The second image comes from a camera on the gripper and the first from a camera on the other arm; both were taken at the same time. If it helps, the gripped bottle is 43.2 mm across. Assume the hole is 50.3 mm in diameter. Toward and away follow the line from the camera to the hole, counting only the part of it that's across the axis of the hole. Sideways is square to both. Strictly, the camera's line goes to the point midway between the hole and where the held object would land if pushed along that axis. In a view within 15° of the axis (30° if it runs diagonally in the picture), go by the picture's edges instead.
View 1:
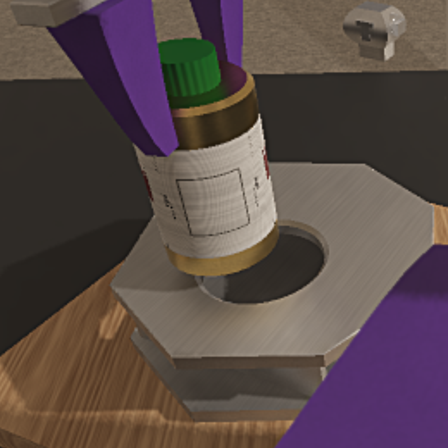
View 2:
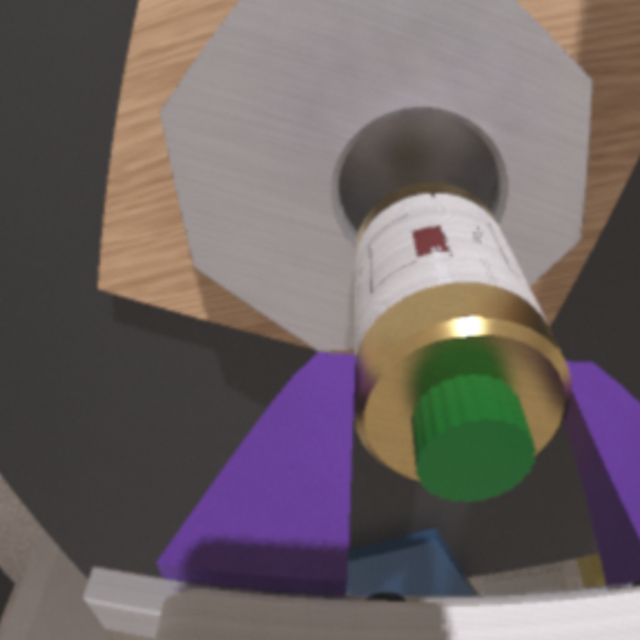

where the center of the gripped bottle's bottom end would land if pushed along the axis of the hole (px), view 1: (229, 260)
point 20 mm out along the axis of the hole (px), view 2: (426, 221)
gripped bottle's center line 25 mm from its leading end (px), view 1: (214, 194)
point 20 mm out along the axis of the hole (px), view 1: (255, 221)
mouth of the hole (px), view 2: (420, 194)
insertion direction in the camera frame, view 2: [-0.02, -0.51, 0.86]
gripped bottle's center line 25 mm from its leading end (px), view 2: (437, 290)
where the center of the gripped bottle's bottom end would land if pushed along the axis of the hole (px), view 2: (425, 235)
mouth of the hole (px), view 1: (263, 258)
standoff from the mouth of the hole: 9 mm
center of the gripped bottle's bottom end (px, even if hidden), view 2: (428, 248)
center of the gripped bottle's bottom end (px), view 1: (225, 243)
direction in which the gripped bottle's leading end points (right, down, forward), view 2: [-0.03, -0.50, 0.87]

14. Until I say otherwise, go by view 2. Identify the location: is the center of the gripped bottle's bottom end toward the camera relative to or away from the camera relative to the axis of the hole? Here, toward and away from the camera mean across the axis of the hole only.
away

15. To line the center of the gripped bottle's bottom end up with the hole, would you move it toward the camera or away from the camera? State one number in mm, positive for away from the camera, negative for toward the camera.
-14
